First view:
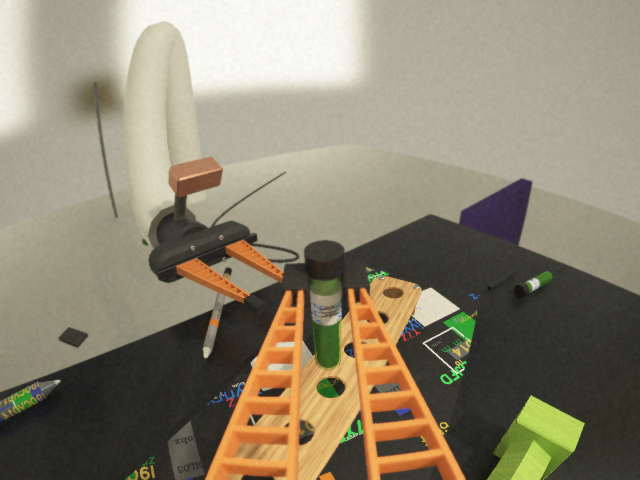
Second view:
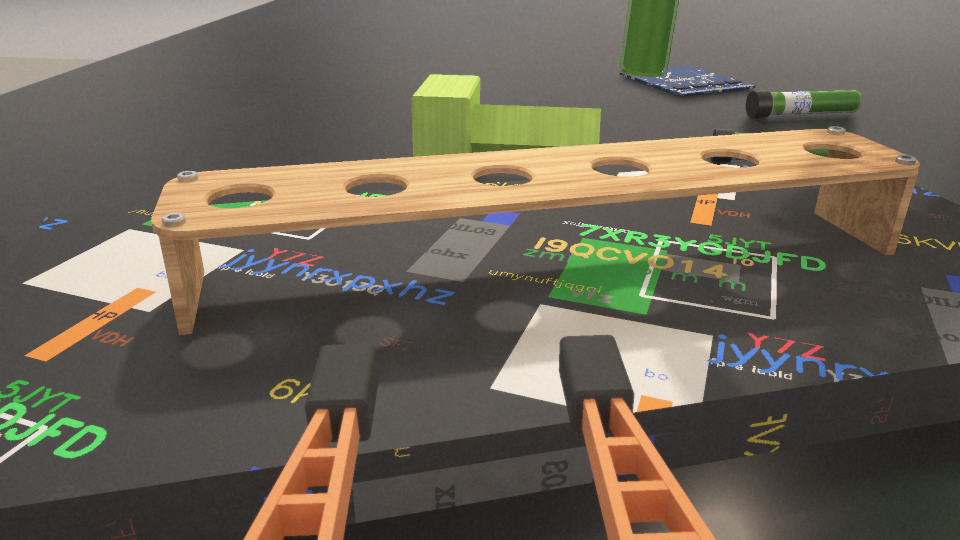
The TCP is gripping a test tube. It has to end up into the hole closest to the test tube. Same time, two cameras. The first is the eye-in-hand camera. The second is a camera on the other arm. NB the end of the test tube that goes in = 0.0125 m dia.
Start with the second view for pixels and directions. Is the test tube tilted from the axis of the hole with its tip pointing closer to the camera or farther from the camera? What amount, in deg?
closer, 2°

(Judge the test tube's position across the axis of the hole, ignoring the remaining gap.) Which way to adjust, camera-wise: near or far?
Near.

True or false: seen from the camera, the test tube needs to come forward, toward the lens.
True
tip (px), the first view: x=328, y=361
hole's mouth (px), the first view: x=330, y=386
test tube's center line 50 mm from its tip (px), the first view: x=325, y=279
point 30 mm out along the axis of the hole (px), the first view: x=330, y=348
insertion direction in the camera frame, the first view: [0.01, 0.91, 0.42]
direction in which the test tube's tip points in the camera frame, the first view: [0.03, 0.88, 0.47]
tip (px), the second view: x=642, y=72
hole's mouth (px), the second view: x=620, y=166
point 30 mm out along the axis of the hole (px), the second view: x=631, y=54
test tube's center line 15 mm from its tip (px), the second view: x=651, y=12
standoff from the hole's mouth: 2.51 cm
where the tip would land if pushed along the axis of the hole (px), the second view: x=632, y=164
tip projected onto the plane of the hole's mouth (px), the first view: x=328, y=391
